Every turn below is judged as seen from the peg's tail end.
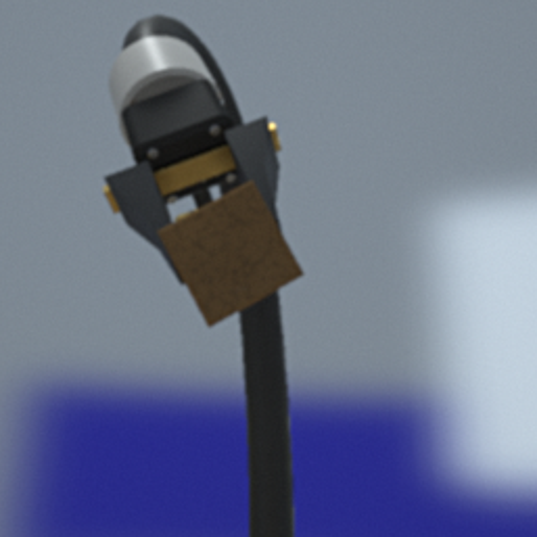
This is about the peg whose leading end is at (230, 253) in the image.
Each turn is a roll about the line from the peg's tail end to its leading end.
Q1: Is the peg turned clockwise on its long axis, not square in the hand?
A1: yes

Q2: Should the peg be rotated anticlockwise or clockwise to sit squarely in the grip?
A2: anticlockwise
